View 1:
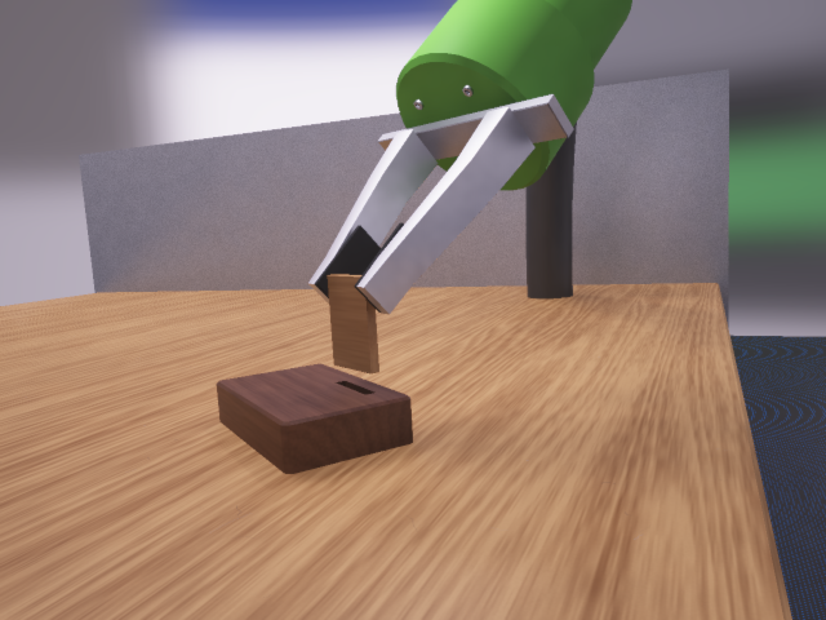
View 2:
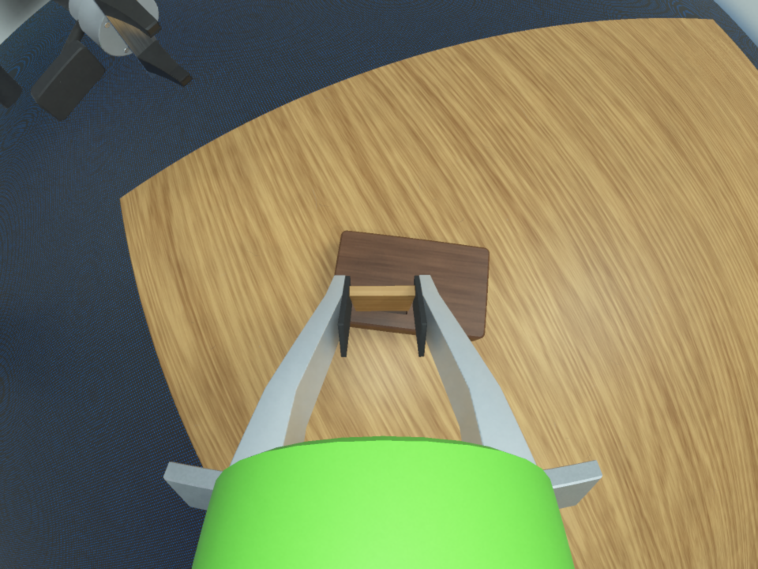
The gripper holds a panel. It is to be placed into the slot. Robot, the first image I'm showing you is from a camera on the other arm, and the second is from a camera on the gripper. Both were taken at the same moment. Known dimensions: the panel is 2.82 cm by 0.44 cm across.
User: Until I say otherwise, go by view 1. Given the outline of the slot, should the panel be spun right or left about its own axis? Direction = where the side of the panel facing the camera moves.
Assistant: left

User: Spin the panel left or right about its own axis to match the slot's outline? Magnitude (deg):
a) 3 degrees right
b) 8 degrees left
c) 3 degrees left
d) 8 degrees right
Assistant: b

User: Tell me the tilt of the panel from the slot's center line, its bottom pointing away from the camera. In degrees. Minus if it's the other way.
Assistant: 0

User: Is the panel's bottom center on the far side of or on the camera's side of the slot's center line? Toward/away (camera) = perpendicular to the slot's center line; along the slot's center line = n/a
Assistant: far side

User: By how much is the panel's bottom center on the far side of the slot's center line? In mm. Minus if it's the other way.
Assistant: 1
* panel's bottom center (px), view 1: (355, 368)
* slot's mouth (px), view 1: (354, 387)
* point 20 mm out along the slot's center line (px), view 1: (351, 341)
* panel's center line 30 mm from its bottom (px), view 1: (351, 298)
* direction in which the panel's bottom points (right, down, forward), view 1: [0.06, 0.99, 0.13]
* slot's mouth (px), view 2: (381, 307)
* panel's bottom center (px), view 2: (382, 307)
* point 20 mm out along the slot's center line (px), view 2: (381, 300)
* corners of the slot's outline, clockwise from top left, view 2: (356, 299), (408, 305), (407, 314), (355, 308)
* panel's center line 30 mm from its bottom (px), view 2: (382, 295)
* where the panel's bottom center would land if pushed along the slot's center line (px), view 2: (382, 309)
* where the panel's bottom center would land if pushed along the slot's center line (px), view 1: (357, 386)
